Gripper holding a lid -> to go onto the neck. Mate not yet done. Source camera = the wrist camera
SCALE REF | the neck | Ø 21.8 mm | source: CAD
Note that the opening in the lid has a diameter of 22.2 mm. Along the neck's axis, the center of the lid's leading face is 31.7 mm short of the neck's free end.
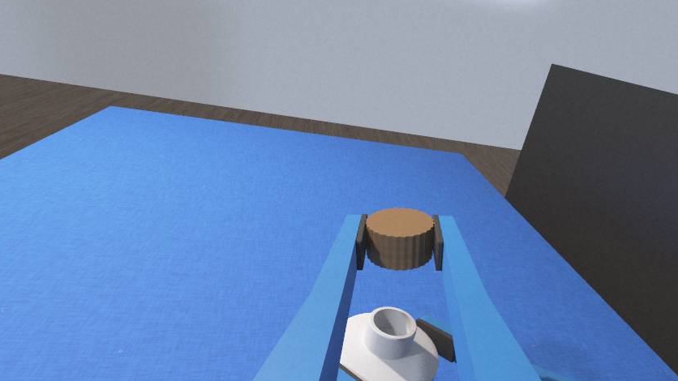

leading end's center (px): (399, 252)
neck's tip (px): (393, 321)
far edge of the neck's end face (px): (396, 308)
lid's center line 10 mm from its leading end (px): (399, 231)
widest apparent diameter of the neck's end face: 47 px
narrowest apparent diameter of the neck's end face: 30 px
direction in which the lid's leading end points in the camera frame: [-0.02, 0.90, 0.44]
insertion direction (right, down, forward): [-0.23, 0.88, 0.41]
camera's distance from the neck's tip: 17.1 cm
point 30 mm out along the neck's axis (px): (409, 264)
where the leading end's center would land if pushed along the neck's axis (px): (383, 313)

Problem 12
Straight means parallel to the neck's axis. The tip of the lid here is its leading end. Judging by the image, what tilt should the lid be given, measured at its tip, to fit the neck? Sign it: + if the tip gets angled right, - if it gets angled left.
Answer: -12.3°

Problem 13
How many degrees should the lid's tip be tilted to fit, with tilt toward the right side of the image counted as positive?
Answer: -12.3°

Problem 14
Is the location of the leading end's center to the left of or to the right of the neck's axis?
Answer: left

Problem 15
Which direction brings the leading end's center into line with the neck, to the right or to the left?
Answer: right

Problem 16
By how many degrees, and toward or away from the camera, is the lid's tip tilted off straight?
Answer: 3.0 degrees, away from the camera.

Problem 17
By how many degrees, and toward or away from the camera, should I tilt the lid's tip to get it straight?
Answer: 3.0 degrees, toward the camera.

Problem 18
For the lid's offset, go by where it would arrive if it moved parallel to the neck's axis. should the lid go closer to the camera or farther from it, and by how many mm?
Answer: closer to the camera, 4.1 mm
